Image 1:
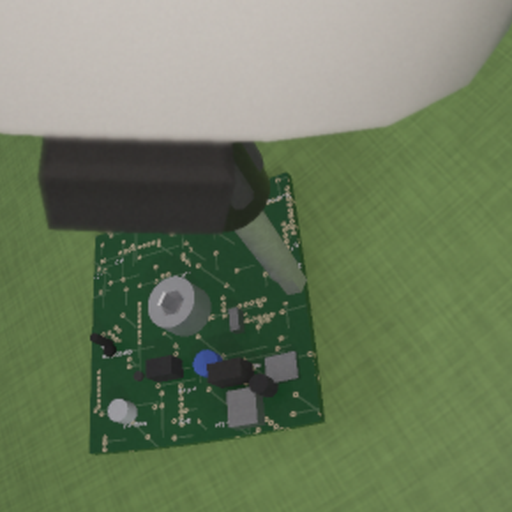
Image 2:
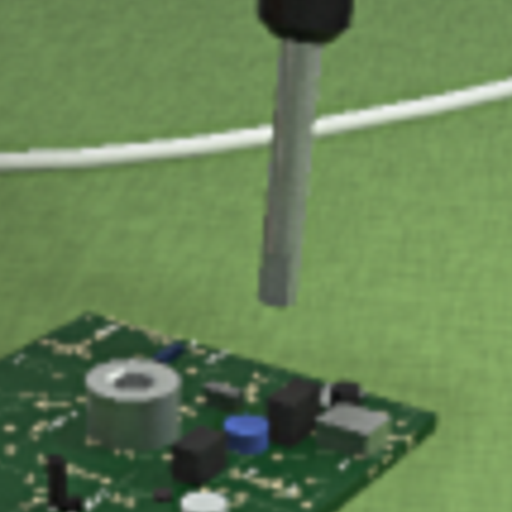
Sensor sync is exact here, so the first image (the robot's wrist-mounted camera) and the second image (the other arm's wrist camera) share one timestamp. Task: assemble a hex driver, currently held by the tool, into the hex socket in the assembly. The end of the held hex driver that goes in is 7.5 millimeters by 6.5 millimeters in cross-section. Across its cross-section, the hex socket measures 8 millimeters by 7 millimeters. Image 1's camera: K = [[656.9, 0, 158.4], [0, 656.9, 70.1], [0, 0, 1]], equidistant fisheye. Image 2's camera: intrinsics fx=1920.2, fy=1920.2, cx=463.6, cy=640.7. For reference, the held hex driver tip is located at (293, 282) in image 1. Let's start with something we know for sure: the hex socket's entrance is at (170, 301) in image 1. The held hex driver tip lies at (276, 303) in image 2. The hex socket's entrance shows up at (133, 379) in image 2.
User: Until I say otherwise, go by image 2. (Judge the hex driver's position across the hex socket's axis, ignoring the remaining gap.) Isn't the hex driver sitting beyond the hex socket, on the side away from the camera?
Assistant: Yes

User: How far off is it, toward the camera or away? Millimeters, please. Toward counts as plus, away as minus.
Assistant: -30.0 mm

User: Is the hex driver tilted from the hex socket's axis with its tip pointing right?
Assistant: No

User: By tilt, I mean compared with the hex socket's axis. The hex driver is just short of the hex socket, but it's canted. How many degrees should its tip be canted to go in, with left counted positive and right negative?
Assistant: -4°

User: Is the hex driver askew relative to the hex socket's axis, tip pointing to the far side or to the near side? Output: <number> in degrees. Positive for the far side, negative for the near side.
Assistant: -7

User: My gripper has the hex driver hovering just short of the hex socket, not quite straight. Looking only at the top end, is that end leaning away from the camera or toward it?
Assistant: Away from the camera.
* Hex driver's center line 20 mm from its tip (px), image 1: (273, 254)
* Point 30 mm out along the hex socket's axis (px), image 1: (109, 266)
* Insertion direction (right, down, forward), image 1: [0.54, 0.56, 0.63]
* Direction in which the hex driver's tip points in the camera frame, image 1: [0.41, 0.61, 0.68]
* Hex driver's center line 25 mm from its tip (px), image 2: (289, 170)
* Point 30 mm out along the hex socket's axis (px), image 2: (129, 214)
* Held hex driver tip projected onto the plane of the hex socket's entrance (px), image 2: (276, 313)
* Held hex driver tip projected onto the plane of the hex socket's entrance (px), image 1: (296, 285)

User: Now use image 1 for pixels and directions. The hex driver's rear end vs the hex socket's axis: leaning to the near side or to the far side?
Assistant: Near side
